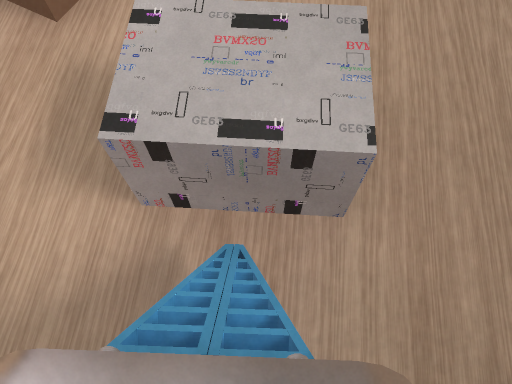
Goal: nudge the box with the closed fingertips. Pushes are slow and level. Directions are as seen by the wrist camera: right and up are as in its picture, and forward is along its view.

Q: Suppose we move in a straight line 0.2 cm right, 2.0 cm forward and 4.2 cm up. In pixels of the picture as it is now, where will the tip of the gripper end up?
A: (240, 148)

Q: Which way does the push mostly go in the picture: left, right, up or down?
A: up

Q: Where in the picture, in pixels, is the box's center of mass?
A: (245, 113)

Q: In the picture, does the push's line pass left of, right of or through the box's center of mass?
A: Through it

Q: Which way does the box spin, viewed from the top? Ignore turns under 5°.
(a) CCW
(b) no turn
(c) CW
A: b
